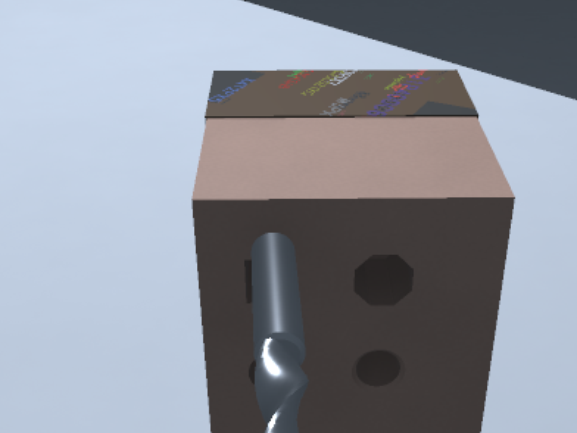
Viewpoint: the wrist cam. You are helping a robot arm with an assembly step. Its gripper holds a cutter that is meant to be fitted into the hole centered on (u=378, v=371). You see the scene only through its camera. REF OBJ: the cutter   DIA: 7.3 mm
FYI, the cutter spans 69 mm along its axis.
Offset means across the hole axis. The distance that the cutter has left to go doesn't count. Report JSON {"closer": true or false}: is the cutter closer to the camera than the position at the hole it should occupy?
{"closer": true}
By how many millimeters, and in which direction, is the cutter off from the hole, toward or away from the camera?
30.4 mm toward the camera
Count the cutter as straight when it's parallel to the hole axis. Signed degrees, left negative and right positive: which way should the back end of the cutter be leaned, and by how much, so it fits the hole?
-2.4°
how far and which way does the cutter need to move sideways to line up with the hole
17.2 mm right
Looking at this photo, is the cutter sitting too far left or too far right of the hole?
It's sitting too far left.
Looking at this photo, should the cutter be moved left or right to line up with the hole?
It should be moved right.
